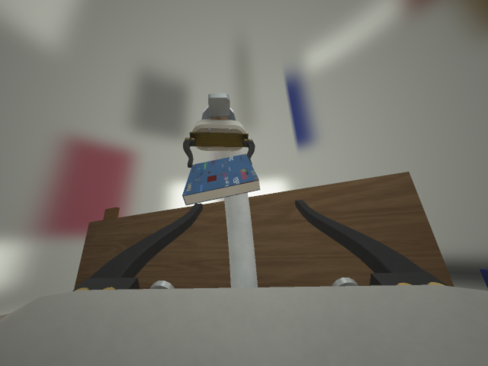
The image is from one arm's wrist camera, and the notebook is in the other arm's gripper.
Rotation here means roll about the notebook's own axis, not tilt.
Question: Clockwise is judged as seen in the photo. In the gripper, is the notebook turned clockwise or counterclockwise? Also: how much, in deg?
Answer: Counterclockwise, 13 deg
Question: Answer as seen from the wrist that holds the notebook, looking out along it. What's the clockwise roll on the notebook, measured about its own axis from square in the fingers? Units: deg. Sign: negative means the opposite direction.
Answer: +13
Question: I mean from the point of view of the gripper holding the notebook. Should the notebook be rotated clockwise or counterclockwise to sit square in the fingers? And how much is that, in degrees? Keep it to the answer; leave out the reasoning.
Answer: Counterclockwise, 13 deg
